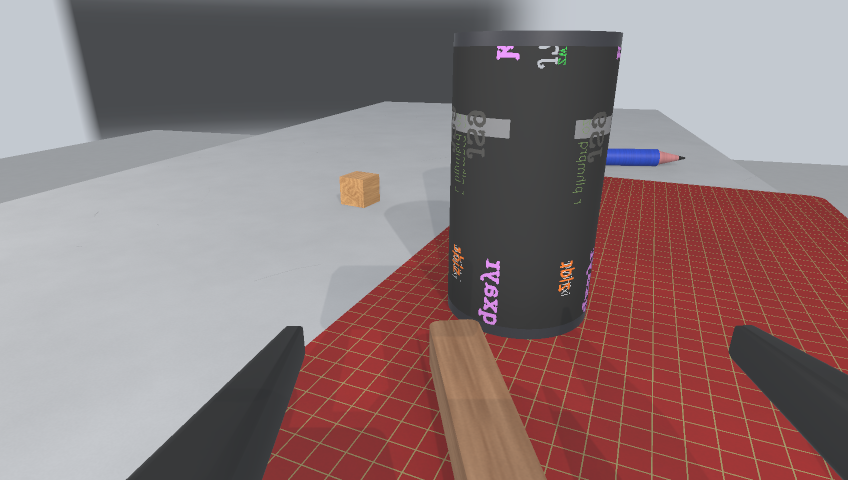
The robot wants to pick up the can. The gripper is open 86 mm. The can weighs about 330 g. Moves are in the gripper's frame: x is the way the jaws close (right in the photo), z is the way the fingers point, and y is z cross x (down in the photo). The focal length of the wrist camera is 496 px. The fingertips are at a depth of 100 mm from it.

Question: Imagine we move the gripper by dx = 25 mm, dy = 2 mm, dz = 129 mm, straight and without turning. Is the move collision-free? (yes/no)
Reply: yes
